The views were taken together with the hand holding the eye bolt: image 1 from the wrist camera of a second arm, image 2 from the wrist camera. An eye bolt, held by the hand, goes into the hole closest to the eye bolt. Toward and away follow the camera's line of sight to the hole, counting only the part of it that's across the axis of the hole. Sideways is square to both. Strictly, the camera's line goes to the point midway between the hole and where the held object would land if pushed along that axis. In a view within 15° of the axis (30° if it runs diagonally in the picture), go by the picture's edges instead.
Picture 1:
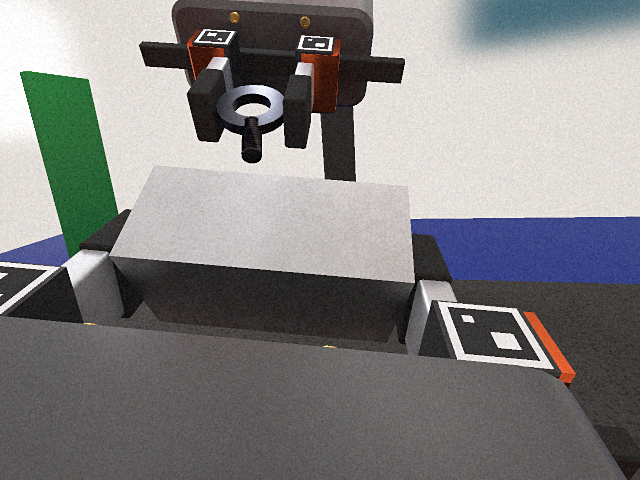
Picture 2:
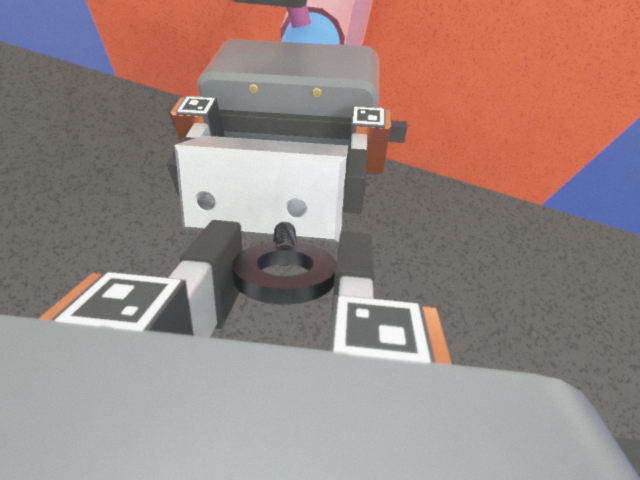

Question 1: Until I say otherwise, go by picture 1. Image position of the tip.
(251, 156)

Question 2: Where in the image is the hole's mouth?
(236, 216)

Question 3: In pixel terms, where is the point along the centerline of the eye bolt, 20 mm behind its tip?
(252, 123)

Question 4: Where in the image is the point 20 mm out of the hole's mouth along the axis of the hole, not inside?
(248, 174)

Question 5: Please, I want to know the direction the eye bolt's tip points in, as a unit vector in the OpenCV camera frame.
[0.10, 0.81, -0.58]

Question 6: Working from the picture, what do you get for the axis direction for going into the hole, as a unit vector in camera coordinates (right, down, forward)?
[-0.09, 0.80, -0.59]

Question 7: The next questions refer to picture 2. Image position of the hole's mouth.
(296, 209)

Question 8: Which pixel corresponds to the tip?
(284, 231)

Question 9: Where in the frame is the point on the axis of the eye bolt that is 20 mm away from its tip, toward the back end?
(285, 255)

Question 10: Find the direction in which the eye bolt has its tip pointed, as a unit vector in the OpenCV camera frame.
[-0.09, -0.39, 0.92]

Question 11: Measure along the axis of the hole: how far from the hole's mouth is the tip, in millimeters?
28.8 mm

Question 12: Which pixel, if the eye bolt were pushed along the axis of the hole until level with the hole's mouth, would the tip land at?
(297, 206)

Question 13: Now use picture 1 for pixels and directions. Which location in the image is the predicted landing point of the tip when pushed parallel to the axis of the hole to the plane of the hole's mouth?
(234, 214)

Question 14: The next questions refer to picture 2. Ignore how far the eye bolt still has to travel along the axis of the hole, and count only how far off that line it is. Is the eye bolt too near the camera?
Yes

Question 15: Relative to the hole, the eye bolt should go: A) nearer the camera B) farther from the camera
B

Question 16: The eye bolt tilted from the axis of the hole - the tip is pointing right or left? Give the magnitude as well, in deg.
10° left

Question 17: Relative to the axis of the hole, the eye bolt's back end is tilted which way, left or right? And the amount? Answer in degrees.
10° right

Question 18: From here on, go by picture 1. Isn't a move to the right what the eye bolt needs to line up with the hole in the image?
Yes

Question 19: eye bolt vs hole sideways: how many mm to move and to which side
0.6 mm, right
